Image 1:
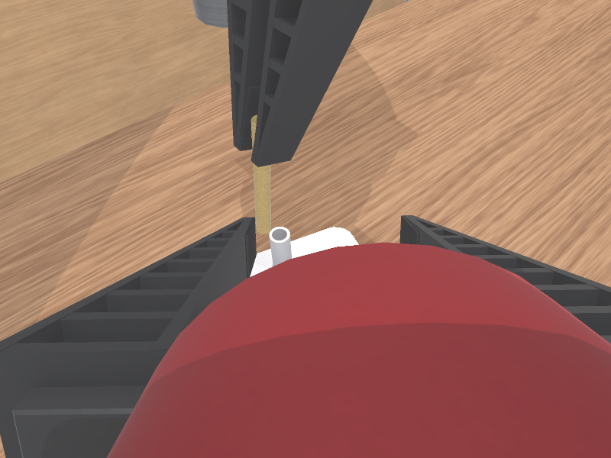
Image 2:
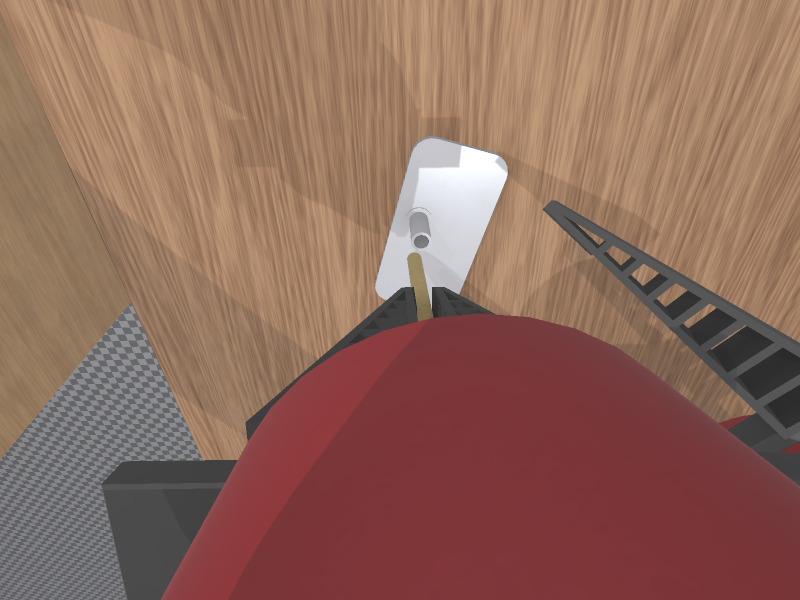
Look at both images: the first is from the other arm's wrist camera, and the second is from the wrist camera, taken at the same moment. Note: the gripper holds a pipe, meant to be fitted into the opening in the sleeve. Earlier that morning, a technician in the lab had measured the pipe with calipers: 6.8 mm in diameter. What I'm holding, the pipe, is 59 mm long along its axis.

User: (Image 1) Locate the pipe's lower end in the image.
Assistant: [263, 228]
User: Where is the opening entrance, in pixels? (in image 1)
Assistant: [279, 234]
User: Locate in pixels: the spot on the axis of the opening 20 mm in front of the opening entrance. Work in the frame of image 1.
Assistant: [276, 205]
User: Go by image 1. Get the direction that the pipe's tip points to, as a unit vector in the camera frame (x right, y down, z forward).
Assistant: [-0.05, 0.66, 0.75]
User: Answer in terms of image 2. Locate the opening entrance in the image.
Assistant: [421, 241]
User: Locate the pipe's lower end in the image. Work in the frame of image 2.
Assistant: [414, 258]
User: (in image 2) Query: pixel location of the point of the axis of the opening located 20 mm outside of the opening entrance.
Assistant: [424, 262]
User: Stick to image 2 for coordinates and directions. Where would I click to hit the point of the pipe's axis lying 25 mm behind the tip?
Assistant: [418, 284]
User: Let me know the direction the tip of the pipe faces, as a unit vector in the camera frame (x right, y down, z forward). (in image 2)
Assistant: [-0.04, -0.51, 0.86]
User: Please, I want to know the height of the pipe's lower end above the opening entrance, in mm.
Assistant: 5.8
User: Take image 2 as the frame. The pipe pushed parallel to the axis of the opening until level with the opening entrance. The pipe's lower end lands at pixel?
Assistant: [413, 253]
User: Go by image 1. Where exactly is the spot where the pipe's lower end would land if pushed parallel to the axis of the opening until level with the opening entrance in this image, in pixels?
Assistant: [264, 236]
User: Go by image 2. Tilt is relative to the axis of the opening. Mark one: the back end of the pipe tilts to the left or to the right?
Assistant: right
